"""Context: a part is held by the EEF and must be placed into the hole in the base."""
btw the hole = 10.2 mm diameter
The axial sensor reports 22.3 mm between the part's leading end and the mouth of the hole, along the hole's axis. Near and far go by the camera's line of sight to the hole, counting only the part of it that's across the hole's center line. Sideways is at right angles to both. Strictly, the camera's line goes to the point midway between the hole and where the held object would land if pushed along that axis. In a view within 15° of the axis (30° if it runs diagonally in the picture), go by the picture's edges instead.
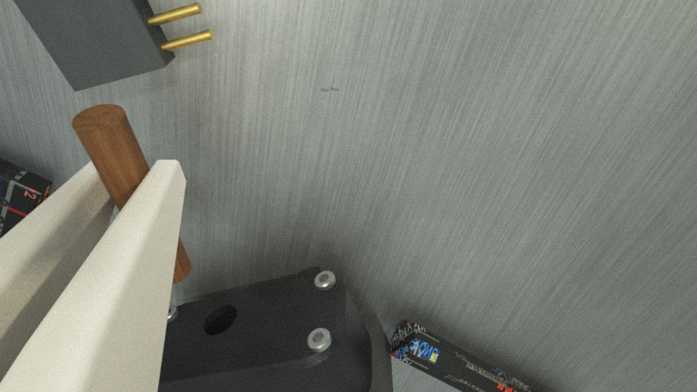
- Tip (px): (173, 269)
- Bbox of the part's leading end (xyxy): [156, 256, 191, 284]
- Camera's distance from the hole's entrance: 13.2 cm
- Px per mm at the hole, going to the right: 3.8
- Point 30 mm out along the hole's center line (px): (160, 244)
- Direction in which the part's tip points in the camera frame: [0.00, 0.70, 0.71]
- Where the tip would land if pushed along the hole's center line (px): (217, 323)
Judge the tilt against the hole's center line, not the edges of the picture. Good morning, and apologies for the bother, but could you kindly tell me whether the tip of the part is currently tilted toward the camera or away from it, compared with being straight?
Away
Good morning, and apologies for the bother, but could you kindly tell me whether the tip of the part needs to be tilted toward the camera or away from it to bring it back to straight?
Toward
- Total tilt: 20.7°
